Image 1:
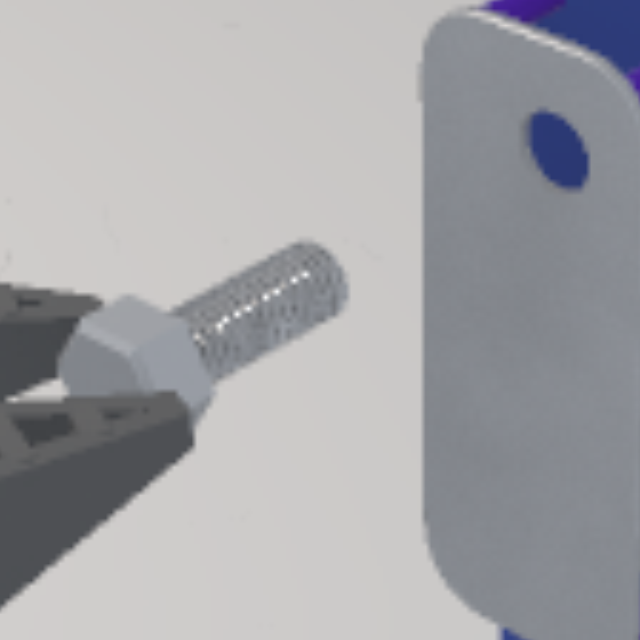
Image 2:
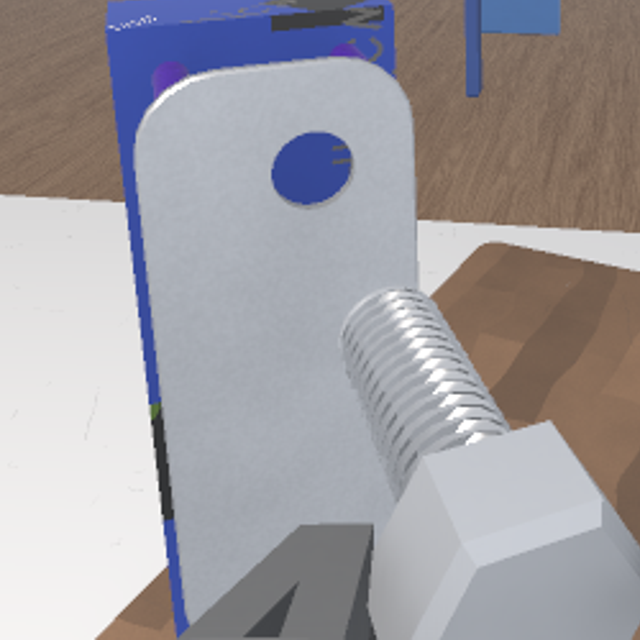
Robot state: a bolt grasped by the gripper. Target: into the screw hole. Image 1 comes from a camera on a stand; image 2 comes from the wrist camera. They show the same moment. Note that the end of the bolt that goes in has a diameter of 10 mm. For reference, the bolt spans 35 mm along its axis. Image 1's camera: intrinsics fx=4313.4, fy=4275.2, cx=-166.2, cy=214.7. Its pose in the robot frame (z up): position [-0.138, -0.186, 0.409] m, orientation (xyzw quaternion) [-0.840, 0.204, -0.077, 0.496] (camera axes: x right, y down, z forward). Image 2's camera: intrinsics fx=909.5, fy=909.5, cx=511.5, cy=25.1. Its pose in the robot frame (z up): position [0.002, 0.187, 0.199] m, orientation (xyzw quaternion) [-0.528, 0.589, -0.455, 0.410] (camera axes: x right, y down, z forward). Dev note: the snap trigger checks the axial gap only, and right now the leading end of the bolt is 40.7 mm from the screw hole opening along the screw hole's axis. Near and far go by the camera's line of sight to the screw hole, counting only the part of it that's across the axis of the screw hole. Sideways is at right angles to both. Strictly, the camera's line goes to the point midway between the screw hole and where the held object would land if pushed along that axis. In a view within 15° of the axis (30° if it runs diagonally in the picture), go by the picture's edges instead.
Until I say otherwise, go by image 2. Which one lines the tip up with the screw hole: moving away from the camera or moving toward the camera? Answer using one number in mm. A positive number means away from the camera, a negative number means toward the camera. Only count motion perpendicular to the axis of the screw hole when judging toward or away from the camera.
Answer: 0

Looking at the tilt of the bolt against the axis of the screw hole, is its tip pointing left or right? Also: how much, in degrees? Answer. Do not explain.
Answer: left, 0.2°

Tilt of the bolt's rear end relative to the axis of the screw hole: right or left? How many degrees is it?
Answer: right, 0.2°

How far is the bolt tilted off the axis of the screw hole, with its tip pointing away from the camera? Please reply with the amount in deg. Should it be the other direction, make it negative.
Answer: -0.1

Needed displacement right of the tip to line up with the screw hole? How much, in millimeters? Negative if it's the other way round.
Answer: 0

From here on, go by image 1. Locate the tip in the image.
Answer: (319, 277)

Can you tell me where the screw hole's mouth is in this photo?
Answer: (553, 153)

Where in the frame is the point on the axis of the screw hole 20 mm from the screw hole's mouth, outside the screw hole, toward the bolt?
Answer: (442, 214)

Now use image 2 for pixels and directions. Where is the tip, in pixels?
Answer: (389, 331)

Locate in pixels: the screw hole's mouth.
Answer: (313, 170)

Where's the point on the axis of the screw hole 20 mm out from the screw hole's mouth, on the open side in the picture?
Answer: (345, 236)

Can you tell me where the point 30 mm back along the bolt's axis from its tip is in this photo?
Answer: (510, 578)

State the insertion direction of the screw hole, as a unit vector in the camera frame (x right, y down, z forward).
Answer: [-0.38, -0.23, 0.90]

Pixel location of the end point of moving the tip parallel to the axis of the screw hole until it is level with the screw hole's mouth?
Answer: (311, 169)

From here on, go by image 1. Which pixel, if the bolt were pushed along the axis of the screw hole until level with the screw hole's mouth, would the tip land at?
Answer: (551, 150)

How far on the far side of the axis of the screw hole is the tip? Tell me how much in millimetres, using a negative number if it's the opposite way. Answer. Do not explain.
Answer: 0
